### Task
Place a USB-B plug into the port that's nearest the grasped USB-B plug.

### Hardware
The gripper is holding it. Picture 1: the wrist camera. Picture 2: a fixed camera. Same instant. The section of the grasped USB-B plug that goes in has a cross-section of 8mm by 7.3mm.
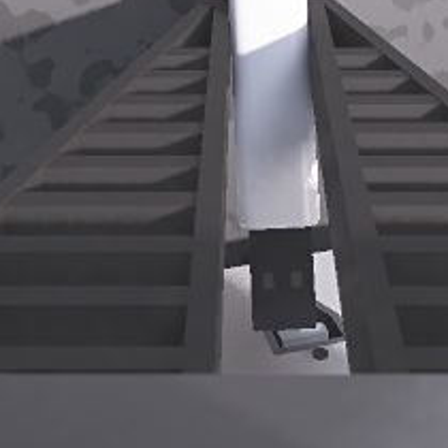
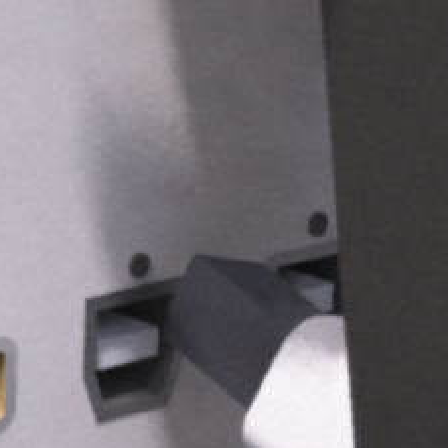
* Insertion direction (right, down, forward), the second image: [-0.68, -0.18, 0.71]
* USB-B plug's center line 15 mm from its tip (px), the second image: [334, 404]
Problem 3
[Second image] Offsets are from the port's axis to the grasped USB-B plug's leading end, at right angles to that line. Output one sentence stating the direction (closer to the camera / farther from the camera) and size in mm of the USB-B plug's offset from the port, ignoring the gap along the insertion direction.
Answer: The USB-B plug is 1.9 mm farther from the camera.
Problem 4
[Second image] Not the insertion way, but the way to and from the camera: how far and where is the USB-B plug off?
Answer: 1.9 mm too far from the camera
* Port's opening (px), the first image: [302, 325]
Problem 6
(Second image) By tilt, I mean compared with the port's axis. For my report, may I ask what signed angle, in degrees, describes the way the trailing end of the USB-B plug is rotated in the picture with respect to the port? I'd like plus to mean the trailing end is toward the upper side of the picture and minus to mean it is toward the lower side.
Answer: -18°
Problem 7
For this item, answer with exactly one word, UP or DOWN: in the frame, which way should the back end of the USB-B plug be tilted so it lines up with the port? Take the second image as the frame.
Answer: UP
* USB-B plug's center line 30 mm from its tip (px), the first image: [271, 77]
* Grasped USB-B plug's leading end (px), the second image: [206, 297]
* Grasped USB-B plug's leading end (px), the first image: [284, 322]
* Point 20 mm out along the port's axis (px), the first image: [298, 177]
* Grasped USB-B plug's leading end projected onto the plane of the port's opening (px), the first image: [285, 350]
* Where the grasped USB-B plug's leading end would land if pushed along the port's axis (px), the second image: [173, 287]
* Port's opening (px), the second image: [134, 350]
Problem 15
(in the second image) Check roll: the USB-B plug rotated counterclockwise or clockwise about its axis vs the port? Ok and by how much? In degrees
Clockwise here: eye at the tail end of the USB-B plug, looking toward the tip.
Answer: Clockwise, 16 degrees
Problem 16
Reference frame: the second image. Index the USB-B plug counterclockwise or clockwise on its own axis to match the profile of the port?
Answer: Counterclockwise
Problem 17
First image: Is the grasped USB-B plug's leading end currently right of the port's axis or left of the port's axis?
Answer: Left
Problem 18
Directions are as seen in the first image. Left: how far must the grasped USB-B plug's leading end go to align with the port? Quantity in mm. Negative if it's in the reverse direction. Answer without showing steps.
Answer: -2.4
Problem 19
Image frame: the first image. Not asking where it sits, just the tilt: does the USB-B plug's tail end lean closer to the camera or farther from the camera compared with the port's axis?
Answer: Farther
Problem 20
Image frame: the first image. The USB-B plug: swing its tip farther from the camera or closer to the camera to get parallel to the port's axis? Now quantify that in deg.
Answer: Farther, 18 degrees
